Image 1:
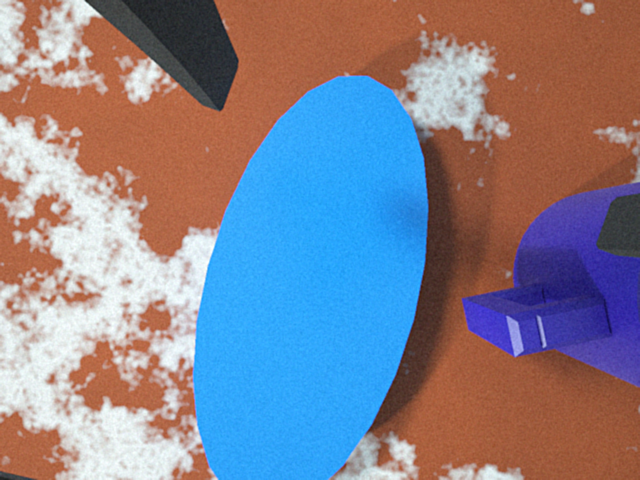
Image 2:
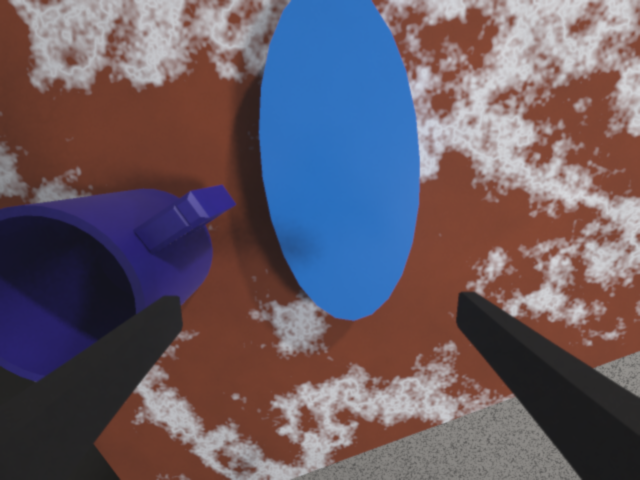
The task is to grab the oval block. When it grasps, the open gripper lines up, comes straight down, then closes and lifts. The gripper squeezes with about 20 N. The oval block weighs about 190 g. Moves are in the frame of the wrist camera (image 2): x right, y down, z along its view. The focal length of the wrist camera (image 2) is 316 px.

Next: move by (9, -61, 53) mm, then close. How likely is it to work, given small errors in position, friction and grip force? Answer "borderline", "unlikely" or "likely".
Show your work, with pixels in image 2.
Open fingertips: (244, 168) and (428, 166)
Their height above the table: 17 mm
Way in: clear.
The fingers overlap it by 4 mm from their tips.
Width at the pads: 78 mm
Once gripped, the pads press on it head-on.
Weight: about 190 g
Center of mass: (339, 169), 2 mm horizontally from the middle of where it's gripped
The pads can hold that.
Answer: likely

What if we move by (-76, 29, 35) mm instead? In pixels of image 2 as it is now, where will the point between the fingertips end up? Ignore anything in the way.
(151, 357)

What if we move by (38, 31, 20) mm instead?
(415, 375)

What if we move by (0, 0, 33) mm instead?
(319, 293)

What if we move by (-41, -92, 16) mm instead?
(214, 66)
